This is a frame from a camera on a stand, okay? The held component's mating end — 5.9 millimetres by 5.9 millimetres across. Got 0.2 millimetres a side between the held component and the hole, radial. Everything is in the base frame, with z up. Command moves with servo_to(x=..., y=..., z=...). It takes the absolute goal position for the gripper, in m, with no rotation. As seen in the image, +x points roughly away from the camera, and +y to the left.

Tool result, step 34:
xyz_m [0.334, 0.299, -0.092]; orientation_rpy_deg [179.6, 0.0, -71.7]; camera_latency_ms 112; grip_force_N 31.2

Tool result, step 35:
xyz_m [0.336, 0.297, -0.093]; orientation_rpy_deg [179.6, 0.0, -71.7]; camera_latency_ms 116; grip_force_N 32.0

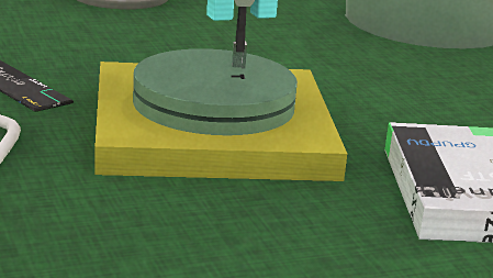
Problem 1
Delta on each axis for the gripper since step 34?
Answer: [0.002, -0.002, -0.001]
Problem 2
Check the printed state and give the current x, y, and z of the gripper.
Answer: [0.336, 0.297, -0.093]
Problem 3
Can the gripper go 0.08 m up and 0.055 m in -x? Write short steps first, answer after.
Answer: Now at [0.336, 0.297, -0.093]
Move by [-0.055, 0.000, 0.080]
x: 0.336 - 0.055 = 0.281
y: 0.297 + 0.000 = 0.297
z: -0.093 + 0.080 = -0.013
So: servo_to(x=0.281, y=0.297, z=-0.013)
